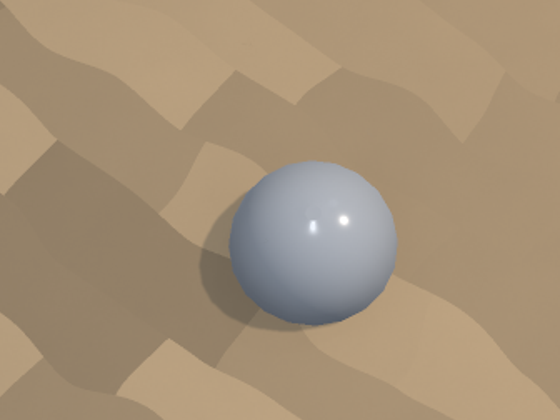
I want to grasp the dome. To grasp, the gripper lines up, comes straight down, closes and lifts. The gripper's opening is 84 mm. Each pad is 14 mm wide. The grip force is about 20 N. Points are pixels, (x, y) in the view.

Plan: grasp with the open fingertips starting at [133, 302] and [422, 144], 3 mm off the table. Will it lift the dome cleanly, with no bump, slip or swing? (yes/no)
yes
